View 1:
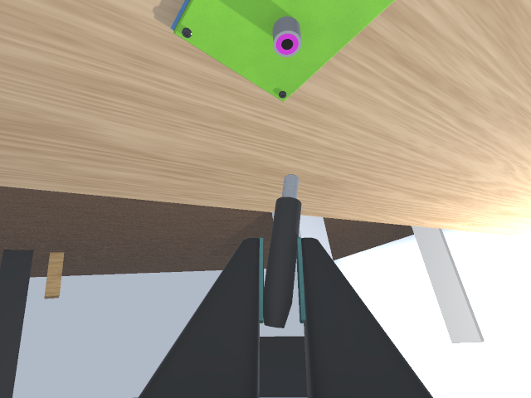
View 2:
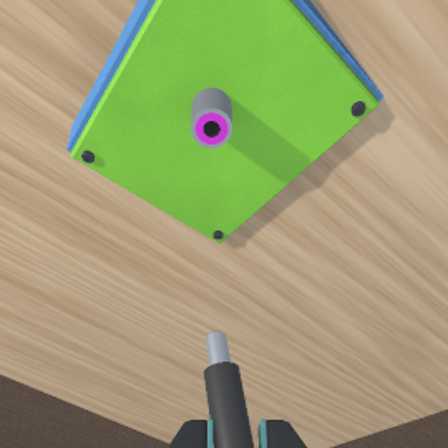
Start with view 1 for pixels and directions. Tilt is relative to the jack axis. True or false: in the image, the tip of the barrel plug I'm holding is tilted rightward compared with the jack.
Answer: True

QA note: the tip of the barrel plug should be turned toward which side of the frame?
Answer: Left

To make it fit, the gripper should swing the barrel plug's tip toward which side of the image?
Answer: Left

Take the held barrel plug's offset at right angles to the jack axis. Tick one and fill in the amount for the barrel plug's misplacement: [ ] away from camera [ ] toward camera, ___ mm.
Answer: Toward camera, 3.0 mm

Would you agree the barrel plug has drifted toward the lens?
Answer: Yes

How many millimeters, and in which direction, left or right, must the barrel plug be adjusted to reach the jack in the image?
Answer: 1.0 mm, right

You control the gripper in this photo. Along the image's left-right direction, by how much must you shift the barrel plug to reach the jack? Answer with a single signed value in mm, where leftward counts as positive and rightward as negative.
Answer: -1.0 mm
